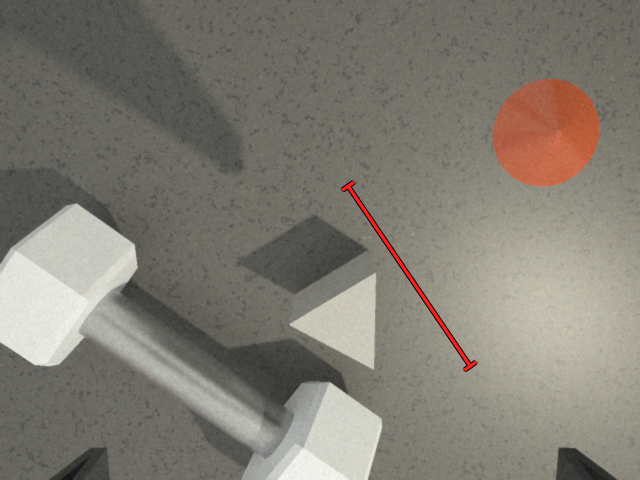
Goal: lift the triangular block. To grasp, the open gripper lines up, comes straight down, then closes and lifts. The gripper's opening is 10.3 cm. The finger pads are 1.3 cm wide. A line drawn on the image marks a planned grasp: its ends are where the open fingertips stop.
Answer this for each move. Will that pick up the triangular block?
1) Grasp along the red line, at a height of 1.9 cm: No
